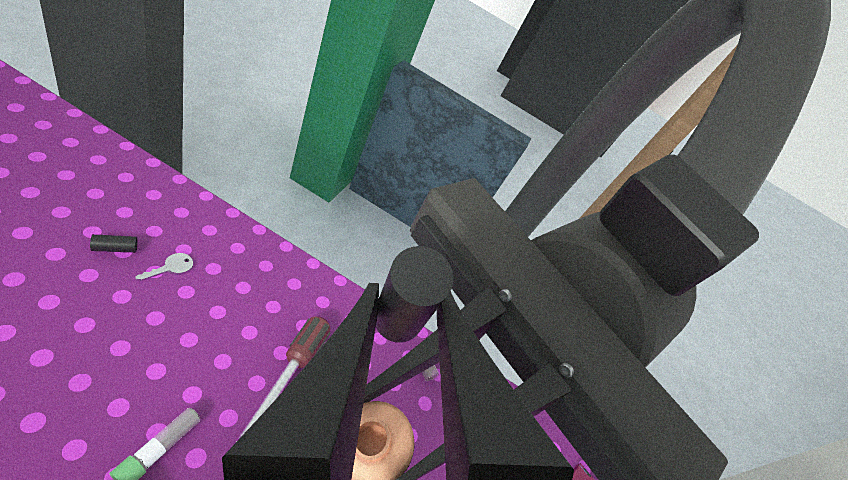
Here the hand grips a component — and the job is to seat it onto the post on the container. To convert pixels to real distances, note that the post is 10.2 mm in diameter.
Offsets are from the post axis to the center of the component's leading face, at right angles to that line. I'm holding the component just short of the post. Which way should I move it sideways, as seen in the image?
Left.
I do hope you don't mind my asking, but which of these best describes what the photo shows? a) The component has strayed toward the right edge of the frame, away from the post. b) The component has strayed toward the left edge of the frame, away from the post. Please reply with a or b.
a
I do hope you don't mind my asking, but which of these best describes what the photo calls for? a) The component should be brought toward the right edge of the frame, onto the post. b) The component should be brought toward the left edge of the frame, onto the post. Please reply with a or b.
b
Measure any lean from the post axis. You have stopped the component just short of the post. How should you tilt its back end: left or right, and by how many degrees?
Left, 10°
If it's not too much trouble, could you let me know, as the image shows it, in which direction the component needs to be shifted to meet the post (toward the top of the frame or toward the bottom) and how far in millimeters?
Toward the bottom of the frame, 30 mm
